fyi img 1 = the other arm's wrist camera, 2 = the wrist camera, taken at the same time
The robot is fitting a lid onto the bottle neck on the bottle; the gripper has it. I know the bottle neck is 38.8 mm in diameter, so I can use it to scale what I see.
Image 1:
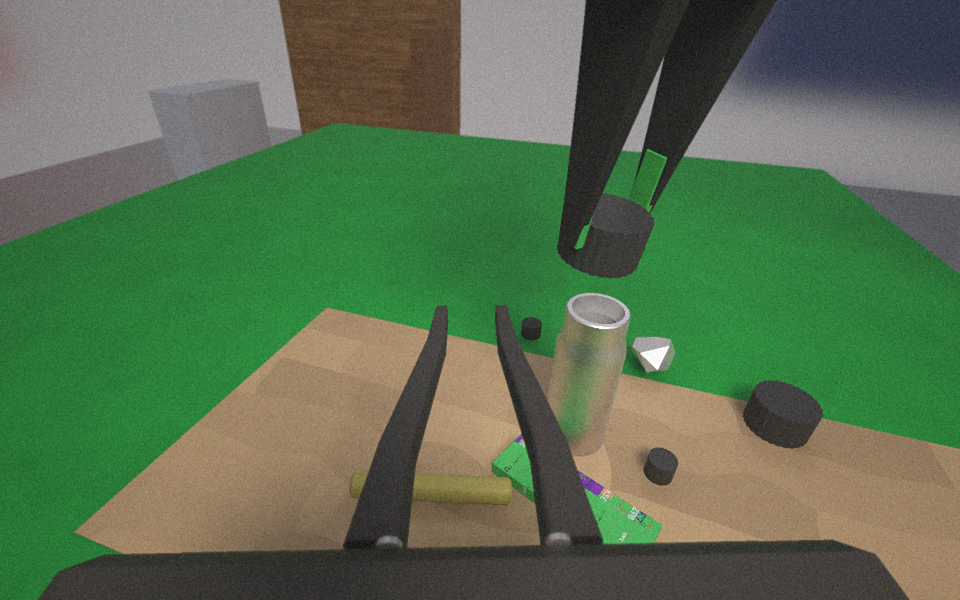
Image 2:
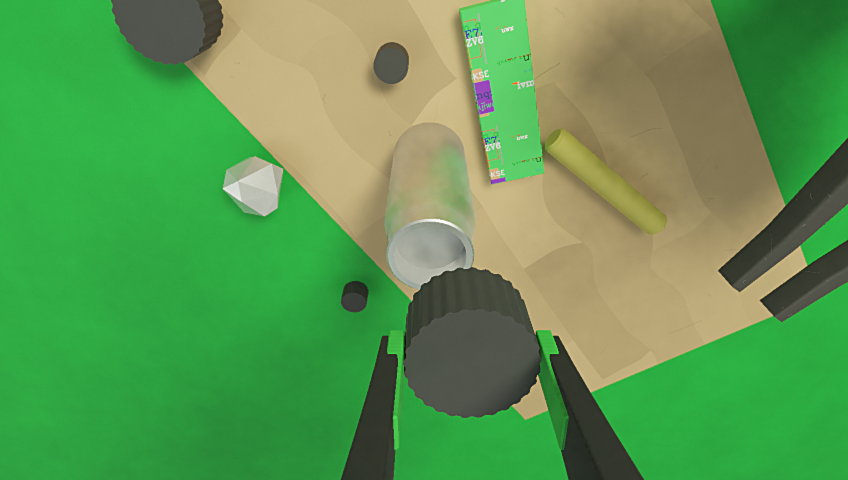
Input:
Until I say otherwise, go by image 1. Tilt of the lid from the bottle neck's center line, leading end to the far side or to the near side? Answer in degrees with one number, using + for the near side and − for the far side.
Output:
-4.5
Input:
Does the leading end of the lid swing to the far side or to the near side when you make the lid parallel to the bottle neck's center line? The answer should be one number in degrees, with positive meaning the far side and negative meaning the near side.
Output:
-4.5
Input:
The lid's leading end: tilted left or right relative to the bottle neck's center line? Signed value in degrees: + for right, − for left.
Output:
-6.2
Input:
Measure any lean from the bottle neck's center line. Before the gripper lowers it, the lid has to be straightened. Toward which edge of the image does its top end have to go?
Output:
Left
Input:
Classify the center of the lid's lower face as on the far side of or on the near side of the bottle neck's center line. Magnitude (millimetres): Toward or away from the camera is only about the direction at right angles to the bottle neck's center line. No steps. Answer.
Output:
11.2 mm to the near side
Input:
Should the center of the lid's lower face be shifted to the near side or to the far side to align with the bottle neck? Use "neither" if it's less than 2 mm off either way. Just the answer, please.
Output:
Far side
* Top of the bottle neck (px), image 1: (598,309)
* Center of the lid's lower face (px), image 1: (596,254)
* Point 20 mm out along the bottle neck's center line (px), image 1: (604,280)
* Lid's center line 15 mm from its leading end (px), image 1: (604,230)
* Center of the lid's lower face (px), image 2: (466,319)
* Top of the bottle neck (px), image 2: (430,257)
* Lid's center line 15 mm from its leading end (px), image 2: (469,345)
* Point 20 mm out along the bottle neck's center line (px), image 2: (430,286)
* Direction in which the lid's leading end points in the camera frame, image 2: [0.00, -0.43, 0.90]
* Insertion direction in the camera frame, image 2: [0.00, -0.55, 0.84]
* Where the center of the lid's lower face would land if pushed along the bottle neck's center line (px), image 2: (459,255)
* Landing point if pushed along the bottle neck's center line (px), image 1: (585,316)
